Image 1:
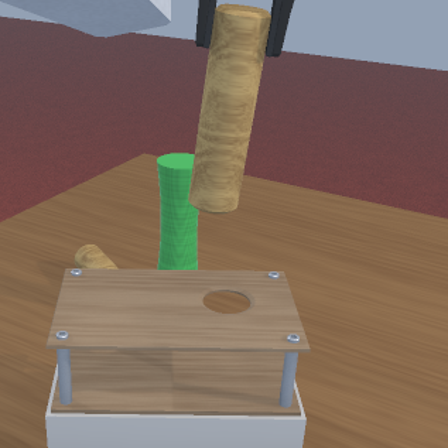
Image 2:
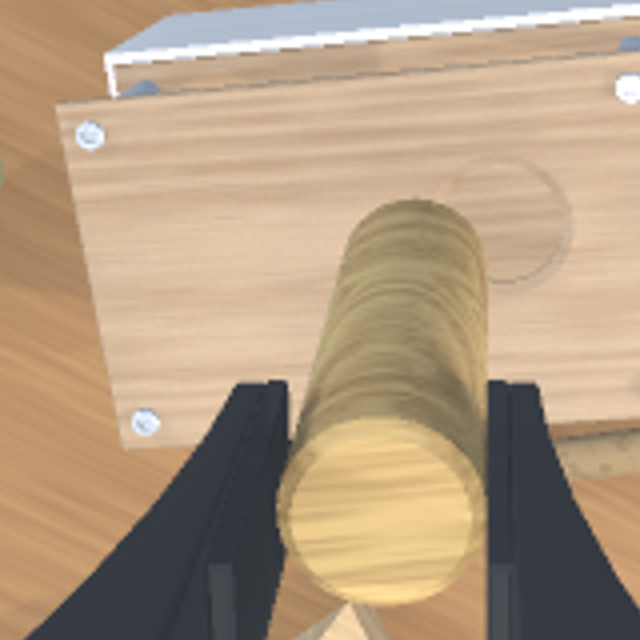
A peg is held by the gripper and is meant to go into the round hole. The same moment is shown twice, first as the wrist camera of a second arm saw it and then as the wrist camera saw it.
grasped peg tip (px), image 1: (212, 205)
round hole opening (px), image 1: (226, 299)
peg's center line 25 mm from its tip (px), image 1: (221, 145)
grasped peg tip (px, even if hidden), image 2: (415, 264)
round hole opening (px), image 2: (500, 226)
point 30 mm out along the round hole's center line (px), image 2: (482, 287)
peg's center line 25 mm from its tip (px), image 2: (406, 329)
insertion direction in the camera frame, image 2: [0.09, -0.32, 0.94]
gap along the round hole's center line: 39 mm
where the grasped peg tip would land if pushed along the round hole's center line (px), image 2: (449, 186)
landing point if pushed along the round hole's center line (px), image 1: (207, 290)

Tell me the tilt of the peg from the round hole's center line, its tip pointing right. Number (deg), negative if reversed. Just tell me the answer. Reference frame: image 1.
-5.4

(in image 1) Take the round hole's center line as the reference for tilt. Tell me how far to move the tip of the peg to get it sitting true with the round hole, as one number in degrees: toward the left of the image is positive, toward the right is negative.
-5.4°

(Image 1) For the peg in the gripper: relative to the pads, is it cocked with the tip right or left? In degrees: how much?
0.0 degrees

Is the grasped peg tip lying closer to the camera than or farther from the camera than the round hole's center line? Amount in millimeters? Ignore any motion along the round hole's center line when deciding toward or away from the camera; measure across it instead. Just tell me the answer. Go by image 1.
6 mm farther

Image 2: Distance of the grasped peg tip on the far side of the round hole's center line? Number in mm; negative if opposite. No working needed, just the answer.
-3

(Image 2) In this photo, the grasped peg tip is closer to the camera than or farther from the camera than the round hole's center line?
closer
